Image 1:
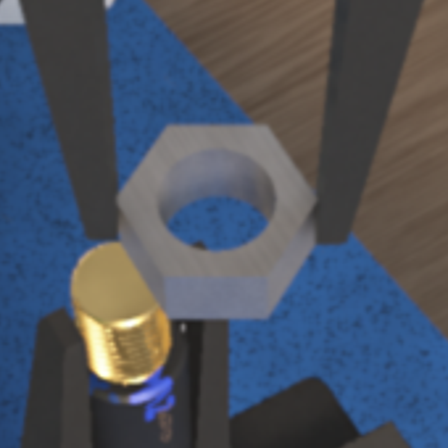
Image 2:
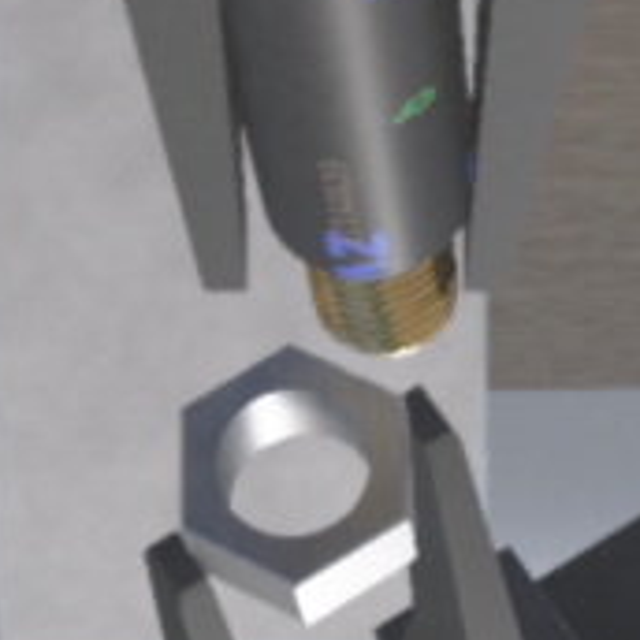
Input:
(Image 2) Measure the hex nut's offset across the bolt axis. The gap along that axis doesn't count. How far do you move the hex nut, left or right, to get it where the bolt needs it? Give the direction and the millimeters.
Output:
9 mm right
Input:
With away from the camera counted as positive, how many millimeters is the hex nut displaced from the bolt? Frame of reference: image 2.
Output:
-5 mm
